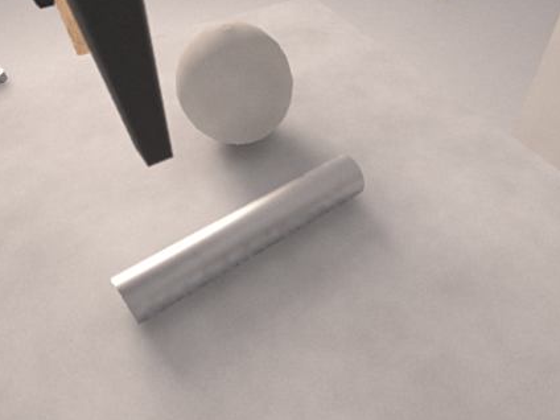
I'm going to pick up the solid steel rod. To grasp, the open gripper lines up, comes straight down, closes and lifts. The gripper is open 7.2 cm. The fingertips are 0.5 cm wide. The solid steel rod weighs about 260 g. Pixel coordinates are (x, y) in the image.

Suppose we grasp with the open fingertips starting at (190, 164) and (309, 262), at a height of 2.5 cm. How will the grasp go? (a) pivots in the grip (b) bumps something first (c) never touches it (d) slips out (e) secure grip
c
